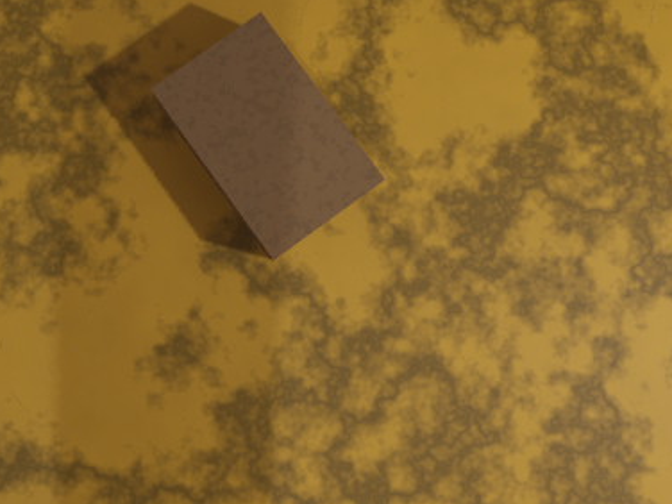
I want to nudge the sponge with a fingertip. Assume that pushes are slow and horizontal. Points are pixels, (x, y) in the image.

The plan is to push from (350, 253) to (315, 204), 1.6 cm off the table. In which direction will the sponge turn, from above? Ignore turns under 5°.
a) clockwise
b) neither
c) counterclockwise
b
